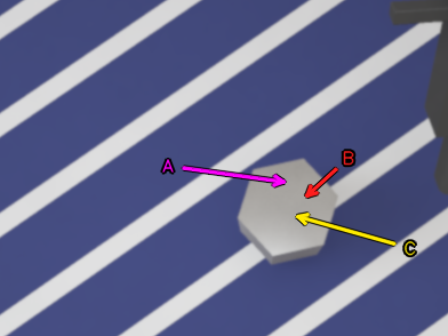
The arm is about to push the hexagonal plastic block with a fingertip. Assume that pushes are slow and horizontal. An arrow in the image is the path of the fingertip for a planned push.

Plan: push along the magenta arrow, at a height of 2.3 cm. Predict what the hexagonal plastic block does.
It slides, and turns clockwise by about 35° (seen from above).
